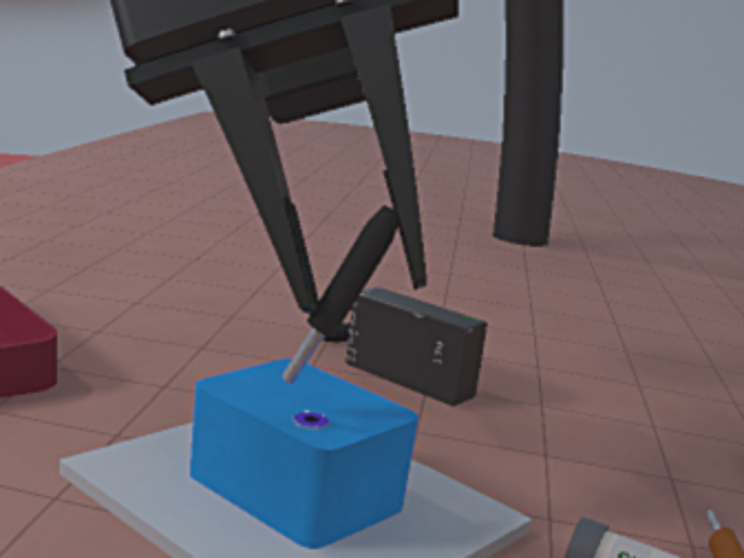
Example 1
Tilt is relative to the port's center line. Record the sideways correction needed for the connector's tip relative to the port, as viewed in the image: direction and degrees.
Right, 25.3°
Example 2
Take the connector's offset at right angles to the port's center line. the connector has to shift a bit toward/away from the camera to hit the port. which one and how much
toward, 5.4 mm
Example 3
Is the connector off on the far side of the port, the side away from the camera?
Yes
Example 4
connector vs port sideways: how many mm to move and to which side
7.9 mm, right
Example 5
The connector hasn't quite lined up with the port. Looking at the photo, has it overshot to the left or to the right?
It has overshot to the left.
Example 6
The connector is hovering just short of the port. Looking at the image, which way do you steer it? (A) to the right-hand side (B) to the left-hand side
A
